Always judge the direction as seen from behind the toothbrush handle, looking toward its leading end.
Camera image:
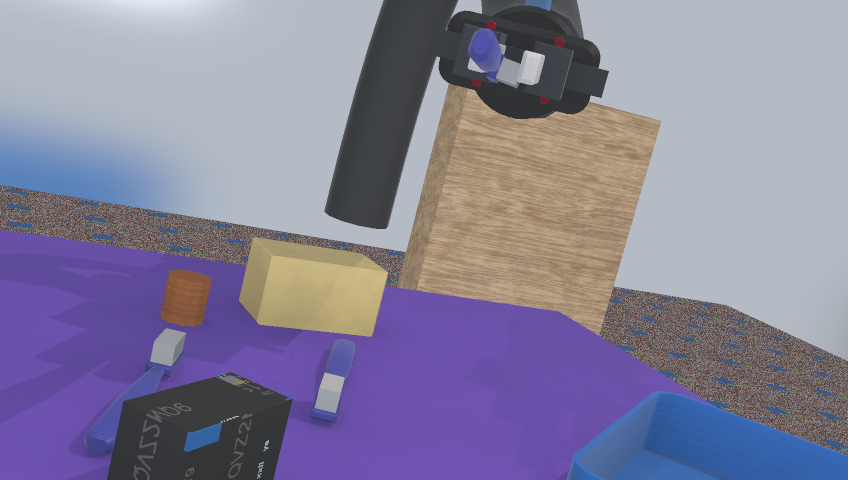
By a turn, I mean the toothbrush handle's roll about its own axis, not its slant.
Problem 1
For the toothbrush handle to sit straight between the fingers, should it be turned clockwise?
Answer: Yes
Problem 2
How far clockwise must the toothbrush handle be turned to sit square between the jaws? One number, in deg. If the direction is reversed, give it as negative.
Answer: 7
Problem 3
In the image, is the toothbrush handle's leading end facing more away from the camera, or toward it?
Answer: Toward
